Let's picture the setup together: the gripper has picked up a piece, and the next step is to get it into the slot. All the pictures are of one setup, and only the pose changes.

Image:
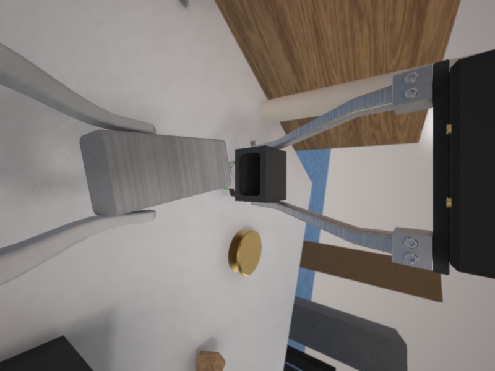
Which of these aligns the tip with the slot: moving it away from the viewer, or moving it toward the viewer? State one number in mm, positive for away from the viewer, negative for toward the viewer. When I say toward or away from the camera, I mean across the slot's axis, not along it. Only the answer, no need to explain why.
-7.6
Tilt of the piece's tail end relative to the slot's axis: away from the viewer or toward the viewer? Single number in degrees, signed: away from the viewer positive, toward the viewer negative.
-8
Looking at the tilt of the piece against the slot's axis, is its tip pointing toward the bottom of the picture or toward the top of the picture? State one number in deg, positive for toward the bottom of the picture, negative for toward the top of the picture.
-7
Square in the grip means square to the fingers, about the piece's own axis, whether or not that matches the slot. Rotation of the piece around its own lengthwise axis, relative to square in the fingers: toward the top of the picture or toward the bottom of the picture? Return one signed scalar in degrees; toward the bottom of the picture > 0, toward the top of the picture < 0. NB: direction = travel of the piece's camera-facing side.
-3
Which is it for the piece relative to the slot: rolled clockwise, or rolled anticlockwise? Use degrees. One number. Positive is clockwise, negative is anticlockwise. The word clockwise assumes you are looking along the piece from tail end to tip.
-3
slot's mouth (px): (249, 174)
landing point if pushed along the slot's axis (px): (243, 167)

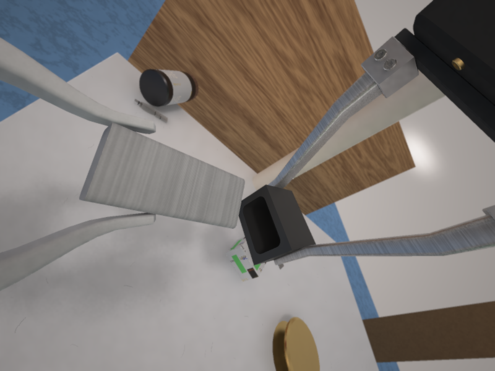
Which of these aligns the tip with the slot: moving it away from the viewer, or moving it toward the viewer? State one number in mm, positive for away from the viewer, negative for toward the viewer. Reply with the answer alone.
-14.7
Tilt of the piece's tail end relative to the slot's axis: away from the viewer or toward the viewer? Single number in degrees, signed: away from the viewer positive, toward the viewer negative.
4
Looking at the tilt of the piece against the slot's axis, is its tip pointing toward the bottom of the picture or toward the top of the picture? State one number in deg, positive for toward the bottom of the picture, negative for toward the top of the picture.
9
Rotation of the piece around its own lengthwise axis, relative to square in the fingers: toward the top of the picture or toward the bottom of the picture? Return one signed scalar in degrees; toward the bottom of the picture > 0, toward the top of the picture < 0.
-1
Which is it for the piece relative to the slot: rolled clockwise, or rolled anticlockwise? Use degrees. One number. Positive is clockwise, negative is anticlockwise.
30
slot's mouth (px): (259, 224)
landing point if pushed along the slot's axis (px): (244, 204)

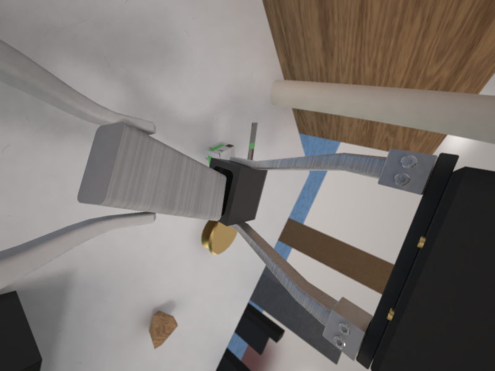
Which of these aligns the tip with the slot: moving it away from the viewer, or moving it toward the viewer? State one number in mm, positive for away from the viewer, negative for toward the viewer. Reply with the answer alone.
0.5
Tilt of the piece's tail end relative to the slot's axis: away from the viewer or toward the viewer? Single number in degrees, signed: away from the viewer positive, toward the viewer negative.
-11
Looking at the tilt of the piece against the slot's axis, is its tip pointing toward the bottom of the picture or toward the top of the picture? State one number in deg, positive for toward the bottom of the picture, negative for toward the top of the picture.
13
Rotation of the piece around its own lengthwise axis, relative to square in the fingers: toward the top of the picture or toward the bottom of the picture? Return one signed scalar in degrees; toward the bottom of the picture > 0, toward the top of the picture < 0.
1
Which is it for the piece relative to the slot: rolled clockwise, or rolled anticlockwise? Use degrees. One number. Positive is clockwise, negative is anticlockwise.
-17
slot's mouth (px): (218, 190)
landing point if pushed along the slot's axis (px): (219, 196)

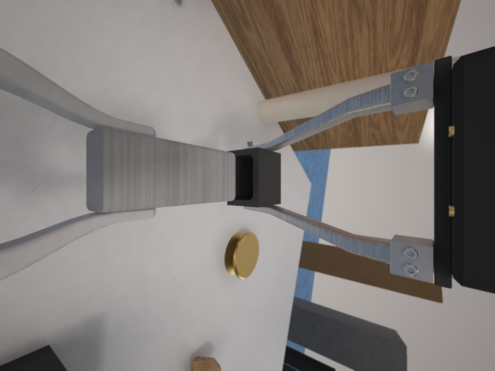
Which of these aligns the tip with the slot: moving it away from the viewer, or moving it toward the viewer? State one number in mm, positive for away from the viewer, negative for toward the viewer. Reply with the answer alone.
0.0
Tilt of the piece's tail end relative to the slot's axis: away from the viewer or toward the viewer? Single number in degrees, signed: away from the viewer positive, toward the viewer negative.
0
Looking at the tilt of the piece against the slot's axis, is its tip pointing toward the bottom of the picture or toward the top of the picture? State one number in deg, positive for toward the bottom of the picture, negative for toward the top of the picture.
0
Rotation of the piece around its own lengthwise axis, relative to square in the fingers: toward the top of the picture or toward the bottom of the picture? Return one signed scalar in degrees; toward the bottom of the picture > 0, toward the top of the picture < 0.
0
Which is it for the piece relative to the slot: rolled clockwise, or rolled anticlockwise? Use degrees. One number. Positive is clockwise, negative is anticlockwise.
0
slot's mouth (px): (241, 177)
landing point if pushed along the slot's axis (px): (241, 177)

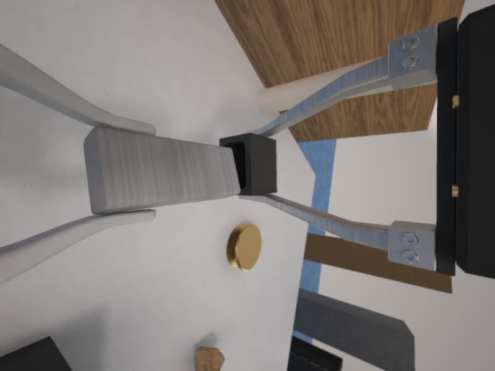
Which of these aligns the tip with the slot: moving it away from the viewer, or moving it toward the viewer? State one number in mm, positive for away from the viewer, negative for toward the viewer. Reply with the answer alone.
2.8
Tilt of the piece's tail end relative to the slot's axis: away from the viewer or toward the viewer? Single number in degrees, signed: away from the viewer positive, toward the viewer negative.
0
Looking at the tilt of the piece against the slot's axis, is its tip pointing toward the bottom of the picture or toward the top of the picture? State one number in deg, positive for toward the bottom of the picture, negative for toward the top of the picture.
0
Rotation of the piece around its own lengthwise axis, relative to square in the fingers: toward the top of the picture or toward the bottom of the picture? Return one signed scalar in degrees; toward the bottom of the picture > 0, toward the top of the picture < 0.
-14
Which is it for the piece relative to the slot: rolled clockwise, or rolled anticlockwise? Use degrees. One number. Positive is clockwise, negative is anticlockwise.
-14
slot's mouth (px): (234, 165)
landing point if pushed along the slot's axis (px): (236, 173)

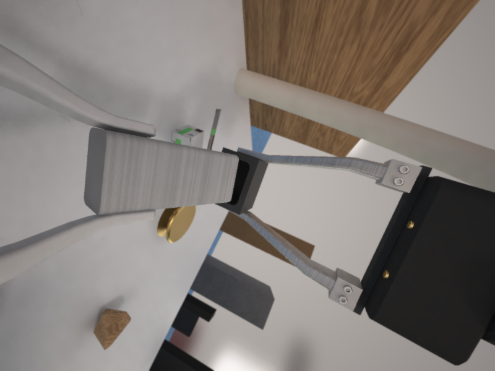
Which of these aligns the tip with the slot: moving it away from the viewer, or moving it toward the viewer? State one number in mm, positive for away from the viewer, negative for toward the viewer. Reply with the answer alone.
0.8
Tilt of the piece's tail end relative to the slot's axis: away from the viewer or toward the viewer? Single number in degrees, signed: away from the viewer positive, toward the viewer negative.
19
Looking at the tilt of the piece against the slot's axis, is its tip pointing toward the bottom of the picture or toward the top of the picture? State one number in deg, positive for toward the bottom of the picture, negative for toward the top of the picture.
3
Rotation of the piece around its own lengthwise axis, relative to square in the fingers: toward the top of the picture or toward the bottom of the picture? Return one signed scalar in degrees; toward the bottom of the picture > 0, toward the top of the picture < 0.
14
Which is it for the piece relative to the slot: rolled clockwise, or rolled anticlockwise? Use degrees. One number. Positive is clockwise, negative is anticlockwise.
-7
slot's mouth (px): (231, 180)
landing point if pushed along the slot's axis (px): (232, 176)

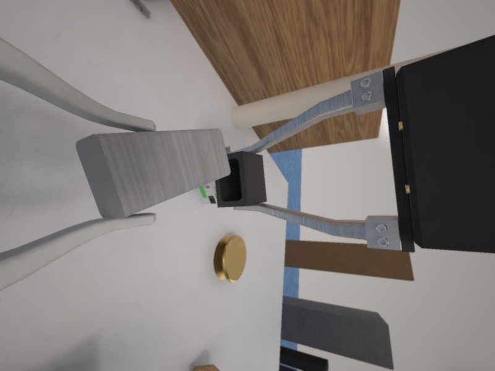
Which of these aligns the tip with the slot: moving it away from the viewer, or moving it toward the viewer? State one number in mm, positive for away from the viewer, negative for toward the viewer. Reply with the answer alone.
3.4
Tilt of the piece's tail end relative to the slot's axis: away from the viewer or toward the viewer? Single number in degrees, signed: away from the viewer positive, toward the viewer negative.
-2
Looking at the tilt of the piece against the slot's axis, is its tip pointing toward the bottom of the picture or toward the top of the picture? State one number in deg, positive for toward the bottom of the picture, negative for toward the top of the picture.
-13
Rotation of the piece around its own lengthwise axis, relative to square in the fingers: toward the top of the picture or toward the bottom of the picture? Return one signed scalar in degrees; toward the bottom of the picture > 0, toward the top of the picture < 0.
-5
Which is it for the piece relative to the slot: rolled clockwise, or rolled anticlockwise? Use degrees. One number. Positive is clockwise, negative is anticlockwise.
0
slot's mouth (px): (229, 180)
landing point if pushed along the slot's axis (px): (234, 157)

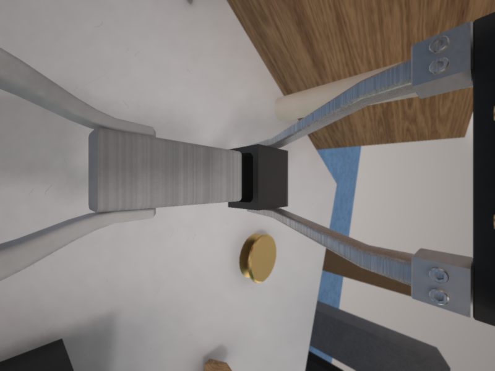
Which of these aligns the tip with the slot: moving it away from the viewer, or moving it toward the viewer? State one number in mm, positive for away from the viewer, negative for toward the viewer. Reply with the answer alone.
0.0
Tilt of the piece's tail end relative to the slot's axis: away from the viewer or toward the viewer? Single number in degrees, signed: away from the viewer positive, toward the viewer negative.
0
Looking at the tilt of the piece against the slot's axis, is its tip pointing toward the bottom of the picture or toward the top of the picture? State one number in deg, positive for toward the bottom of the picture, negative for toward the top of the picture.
0
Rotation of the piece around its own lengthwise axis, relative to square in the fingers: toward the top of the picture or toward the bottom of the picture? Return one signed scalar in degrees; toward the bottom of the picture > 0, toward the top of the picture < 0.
0
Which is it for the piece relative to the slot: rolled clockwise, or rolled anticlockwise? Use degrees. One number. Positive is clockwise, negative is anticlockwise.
0
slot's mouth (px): (242, 177)
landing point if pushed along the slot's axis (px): (242, 177)
